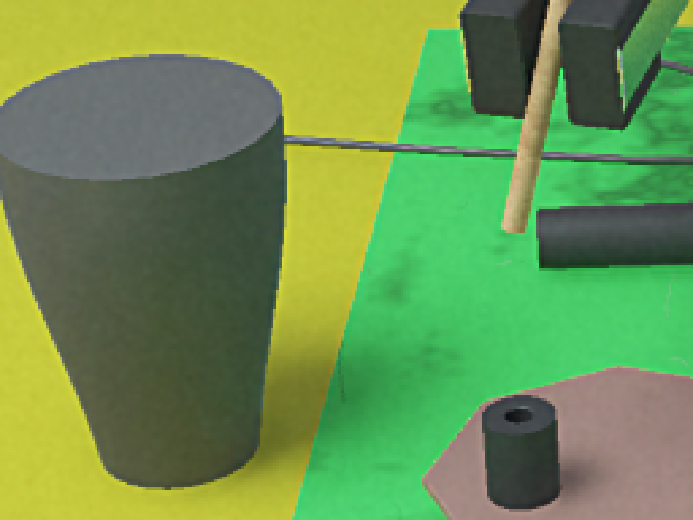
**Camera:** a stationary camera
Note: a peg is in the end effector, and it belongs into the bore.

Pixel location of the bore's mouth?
[518, 414]

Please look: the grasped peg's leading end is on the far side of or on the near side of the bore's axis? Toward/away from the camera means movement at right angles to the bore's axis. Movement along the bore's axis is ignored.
near side

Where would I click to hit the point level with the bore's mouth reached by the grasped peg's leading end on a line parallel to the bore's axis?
[526, 420]

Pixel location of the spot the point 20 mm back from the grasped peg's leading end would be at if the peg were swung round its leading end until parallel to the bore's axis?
[507, 129]

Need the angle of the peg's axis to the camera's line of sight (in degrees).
71.6 degrees

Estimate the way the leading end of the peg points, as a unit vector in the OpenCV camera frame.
[-0.23, 0.92, 0.30]

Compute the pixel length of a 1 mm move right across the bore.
5.3

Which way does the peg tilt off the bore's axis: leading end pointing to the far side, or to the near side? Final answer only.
near side

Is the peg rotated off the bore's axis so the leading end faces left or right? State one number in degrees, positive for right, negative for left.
-15.2

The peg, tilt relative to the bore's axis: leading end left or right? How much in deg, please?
left, 15.2 degrees

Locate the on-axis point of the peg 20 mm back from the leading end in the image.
[536, 125]

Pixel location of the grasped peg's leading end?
[513, 228]

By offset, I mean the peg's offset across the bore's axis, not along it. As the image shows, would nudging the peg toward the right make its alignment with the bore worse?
Yes

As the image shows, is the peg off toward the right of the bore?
Yes
